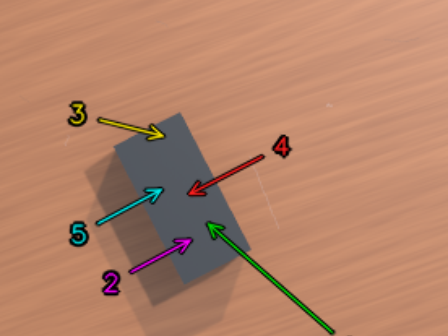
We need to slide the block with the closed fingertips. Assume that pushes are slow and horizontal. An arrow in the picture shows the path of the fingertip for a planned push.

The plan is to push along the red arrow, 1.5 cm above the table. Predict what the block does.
It slides along with almost no turn.
